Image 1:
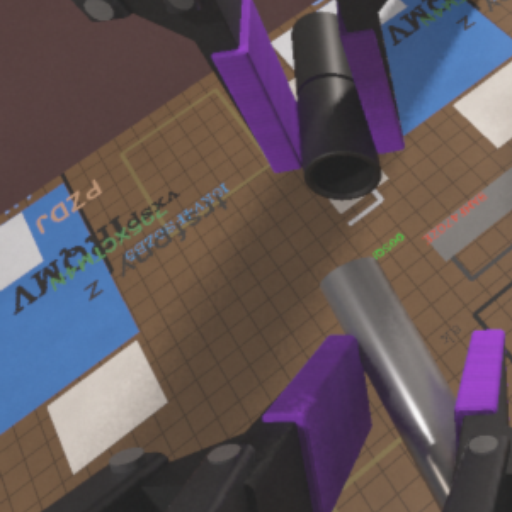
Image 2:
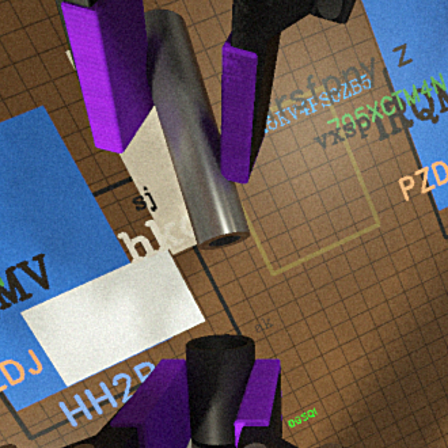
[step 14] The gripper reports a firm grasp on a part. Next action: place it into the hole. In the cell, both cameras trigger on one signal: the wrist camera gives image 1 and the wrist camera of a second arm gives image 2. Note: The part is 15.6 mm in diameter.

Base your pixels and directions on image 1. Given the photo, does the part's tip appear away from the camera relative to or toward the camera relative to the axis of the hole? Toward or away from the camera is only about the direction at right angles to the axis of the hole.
Away
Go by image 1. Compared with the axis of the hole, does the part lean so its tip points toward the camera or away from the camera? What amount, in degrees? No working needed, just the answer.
Toward, 9°
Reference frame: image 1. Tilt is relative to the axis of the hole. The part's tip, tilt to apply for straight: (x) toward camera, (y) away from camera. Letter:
y
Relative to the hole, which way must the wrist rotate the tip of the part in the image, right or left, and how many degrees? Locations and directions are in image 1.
Right, 19 degrees
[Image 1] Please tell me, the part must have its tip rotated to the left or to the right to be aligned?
To the right.
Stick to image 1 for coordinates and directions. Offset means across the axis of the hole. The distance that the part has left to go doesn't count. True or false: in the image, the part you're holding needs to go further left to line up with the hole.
False
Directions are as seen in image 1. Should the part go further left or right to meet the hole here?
right
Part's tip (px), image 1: [349, 274]
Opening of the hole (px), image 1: [343, 177]
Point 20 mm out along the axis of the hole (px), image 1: [351, 237]
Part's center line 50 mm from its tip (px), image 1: [446, 448]
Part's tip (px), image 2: [224, 241]
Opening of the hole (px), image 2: [220, 341]
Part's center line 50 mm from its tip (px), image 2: [174, 77]
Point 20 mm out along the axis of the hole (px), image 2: [217, 275]
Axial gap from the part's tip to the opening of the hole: 29.7 mm
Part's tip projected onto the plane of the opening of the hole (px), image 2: [229, 340]
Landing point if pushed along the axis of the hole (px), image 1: [338, 184]
